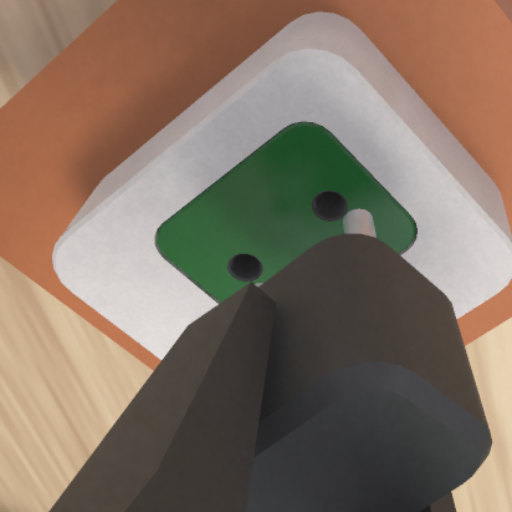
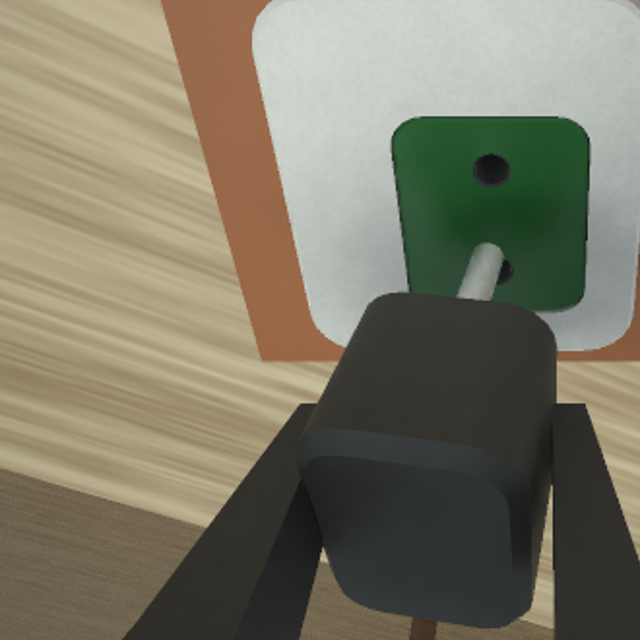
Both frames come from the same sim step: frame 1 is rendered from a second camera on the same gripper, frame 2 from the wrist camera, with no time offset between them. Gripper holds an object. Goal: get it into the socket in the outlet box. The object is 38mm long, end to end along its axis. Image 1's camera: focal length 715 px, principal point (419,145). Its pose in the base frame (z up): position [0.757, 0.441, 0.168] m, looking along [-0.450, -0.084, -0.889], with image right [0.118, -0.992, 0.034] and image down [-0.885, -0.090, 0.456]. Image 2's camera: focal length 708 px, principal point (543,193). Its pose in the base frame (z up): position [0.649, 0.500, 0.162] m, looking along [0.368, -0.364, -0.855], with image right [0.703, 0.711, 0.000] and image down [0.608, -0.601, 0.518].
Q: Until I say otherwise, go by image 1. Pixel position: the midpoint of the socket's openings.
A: (286,237)
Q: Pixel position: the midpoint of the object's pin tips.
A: (309,255)
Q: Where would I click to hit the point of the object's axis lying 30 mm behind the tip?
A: (321,428)
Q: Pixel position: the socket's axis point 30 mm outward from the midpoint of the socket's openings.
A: (255,372)
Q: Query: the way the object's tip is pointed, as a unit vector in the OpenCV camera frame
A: [-0.17, -0.52, 0.83]
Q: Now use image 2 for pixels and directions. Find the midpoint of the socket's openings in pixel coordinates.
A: (493,223)
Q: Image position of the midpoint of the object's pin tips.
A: (492,302)
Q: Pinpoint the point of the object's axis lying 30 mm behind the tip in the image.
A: (437,480)
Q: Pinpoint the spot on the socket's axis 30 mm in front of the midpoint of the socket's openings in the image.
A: (479,359)
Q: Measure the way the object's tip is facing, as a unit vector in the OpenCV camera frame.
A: [0.15, -0.56, 0.81]
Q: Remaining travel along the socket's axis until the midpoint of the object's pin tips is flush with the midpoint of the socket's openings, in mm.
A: 11 mm
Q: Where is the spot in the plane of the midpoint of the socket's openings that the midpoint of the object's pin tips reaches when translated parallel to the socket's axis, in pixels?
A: (496,257)
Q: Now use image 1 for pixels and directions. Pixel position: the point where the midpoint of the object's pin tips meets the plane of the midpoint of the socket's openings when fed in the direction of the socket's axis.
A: (316,214)
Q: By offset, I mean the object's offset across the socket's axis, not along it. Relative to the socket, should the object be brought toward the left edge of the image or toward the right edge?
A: It should be brought toward the left edge.
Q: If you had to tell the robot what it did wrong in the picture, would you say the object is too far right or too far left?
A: I'd say it's too far right.
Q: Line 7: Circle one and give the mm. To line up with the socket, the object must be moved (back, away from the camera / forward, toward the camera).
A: Back, away from the camera, 5 mm
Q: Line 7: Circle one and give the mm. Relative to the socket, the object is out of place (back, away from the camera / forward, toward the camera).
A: Forward, toward the camera, 5 mm
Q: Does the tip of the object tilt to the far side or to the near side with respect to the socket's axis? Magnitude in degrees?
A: Near side, 3°
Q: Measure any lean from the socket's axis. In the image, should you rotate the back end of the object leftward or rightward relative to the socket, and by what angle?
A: Leftward, 9°
